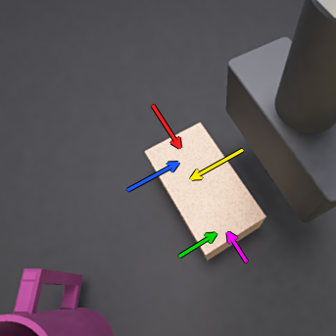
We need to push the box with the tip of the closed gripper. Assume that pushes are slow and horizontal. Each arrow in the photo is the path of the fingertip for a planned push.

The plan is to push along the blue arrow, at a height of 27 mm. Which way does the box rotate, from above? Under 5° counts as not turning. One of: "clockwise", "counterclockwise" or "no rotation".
clockwise
